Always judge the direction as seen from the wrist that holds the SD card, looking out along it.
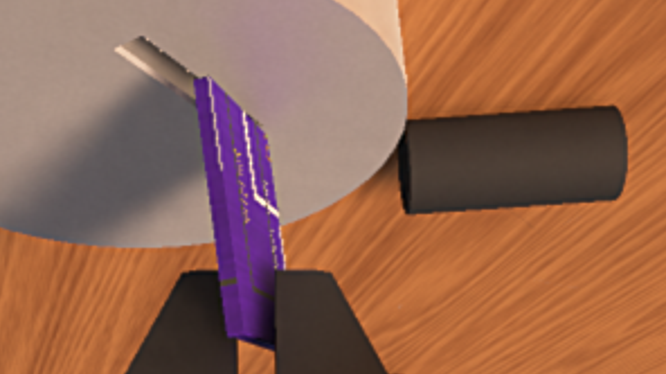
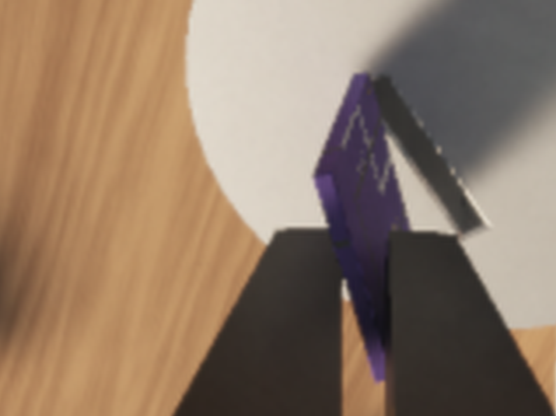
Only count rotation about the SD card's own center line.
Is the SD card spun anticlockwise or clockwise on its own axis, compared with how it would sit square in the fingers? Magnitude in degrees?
Anticlockwise, 18 deg
